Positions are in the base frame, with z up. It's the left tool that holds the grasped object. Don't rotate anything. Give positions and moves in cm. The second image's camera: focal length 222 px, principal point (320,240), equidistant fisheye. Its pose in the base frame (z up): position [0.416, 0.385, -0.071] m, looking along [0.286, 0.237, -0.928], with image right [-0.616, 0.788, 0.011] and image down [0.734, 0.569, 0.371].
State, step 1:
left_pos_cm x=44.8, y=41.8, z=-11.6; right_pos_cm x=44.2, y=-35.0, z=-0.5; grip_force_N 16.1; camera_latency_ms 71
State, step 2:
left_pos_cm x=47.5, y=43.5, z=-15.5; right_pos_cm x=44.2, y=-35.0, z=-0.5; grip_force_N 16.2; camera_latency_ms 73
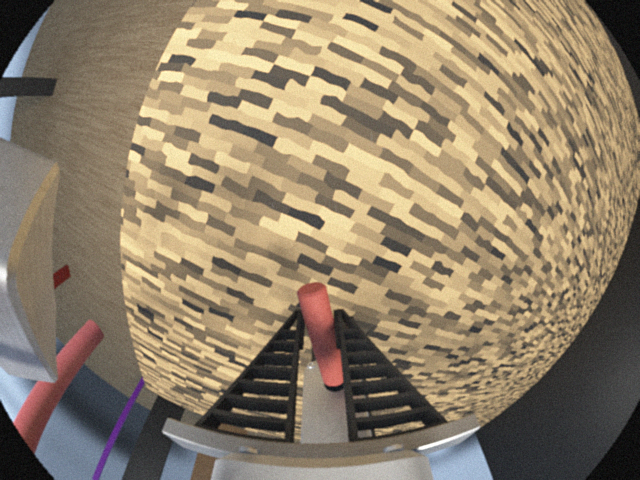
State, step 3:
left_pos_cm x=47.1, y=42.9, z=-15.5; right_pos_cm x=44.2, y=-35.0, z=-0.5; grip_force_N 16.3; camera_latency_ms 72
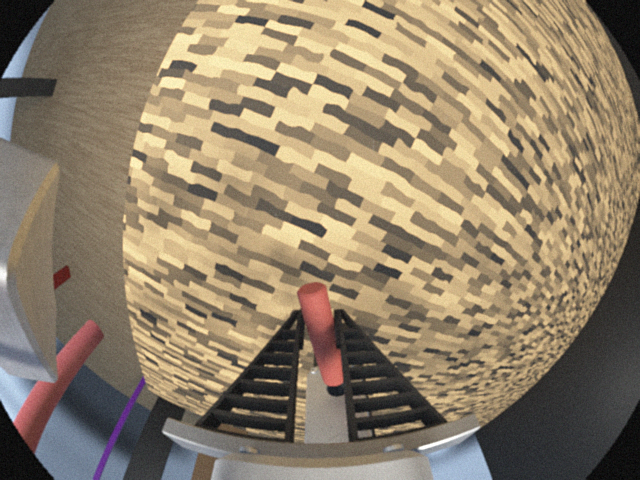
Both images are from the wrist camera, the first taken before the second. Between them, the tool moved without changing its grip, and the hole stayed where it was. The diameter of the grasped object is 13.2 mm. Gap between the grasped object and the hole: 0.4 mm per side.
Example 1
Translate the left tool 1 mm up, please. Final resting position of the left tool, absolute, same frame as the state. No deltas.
x=47.1, y=42.9, z=-15.4
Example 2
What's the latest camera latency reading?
72 ms
